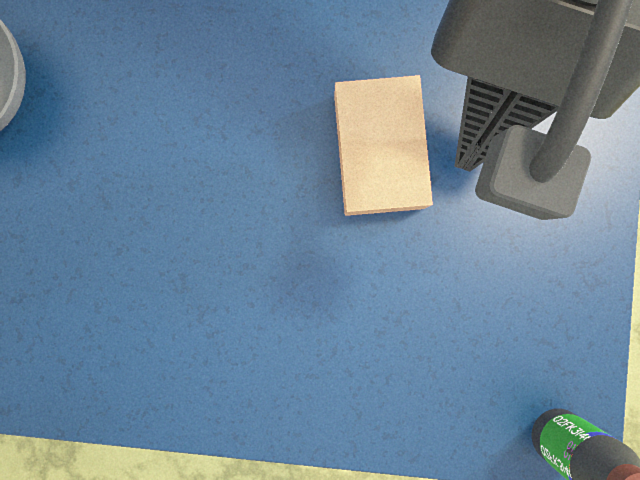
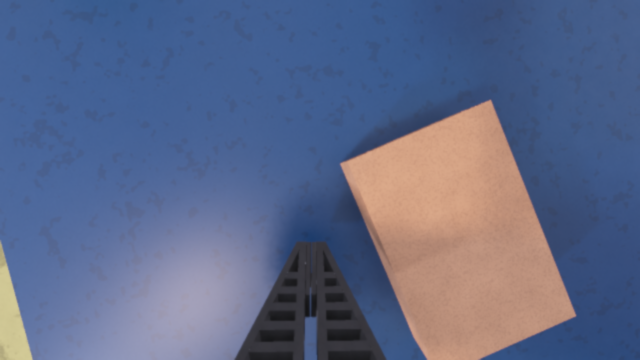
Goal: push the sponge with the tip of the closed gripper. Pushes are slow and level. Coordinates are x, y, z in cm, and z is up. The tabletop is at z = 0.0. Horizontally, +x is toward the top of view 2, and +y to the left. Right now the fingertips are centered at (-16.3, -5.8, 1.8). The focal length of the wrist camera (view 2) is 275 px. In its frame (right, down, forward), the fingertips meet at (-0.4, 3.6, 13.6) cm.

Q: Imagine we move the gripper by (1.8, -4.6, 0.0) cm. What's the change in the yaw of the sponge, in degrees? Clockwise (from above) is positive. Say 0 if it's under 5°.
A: 15

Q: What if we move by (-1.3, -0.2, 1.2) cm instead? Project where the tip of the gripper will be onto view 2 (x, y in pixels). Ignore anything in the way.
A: (314, 290)
